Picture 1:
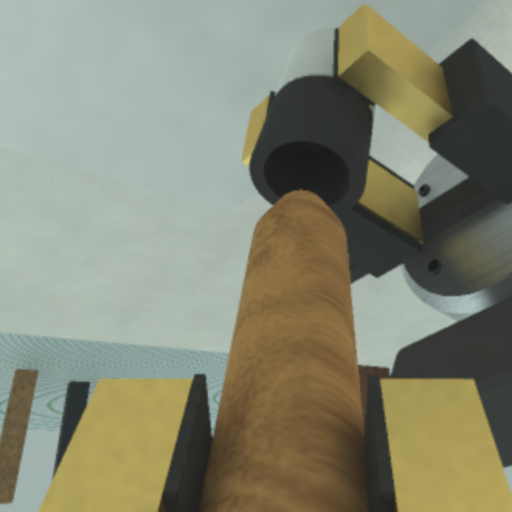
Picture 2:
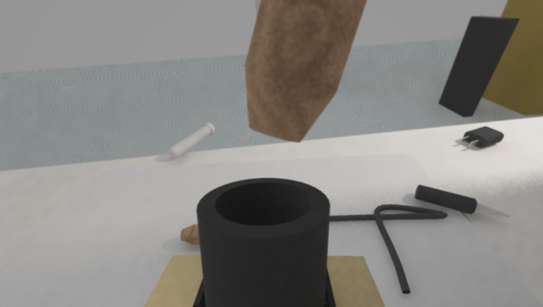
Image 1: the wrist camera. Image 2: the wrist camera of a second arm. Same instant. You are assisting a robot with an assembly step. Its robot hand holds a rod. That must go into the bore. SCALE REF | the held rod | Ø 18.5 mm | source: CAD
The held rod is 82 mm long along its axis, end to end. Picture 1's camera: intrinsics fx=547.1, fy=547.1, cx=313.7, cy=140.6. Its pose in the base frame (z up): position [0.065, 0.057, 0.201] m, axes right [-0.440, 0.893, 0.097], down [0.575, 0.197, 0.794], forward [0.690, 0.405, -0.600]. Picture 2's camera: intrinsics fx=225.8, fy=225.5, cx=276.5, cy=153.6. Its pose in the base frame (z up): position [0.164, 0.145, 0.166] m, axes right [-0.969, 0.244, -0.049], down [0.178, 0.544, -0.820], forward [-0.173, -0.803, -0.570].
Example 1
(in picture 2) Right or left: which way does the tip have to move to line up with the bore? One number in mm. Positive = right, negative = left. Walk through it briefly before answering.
Tip at (274, 134), bore at (264, 199)
Gap along the axis ≈ 14.3 mm
Pushed straight in, it lands at (275, 198)
Its miss has a component of 10.9 px right
Scale that way ≈ 4.55 px/mm
Offset = 10.9 / 4.55 = 2.4 mm
Answer: -2.4
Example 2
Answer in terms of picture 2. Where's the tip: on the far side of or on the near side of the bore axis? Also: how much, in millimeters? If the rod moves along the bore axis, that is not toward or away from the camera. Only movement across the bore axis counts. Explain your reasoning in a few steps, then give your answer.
Picture 2: tip at (274, 134), bore at (264, 199)
Picture 1: tip at (301, 213), bore at (306, 176)
Let g be the gap along the axis, d the offset away from picture 2's camera, and s the offset to the right in picture 2
s ≈ 2.4 mm
In picture 2 it looks 13.1 mm out along the axis: 0.91 g + 0.42 d - 0.01 s = 13.1
In picture 1 it looks 0.7 mm across the axis (right is positive): -0.89 d + 0.45 s = 0.7
Solving: g = 14.2 mm, d = 0.4 mm
Answer: 0.4 mm to the far side
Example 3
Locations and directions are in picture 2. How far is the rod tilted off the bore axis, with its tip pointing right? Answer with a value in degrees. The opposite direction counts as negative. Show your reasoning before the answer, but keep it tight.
Tip at (274, 134)
20 mm back along its center line: (304, 33)
If it were straight, that would be at (273, 27)
The difference has a component of 30.6 px right
At about 5.33 px/mm, that's 30.6 / 5.33 = 5.7 mm
Its tail end leans asin(5.7 / 20) = 17° that way, so its tip points left
Answer: -17
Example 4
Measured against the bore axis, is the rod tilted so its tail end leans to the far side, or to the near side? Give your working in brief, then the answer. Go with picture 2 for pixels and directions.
If it were straight, the rod would be seen about 81° from end-on
It's seen about 84° from end-on
Its tail end leans 84 - 81 = 3° to the far side, so its tip points to the near side
Answer: Far side
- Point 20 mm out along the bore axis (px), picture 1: (290, 238)
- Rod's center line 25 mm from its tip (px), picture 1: (297, 287)
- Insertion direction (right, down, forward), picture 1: [0.16, -0.60, 0.78]
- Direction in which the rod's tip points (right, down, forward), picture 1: [0.00, -0.39, 0.92]
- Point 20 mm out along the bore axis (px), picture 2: (262, 106)
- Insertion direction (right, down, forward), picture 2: [0.00, 0.97, 0.24]
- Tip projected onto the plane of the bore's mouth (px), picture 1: (311, 170)
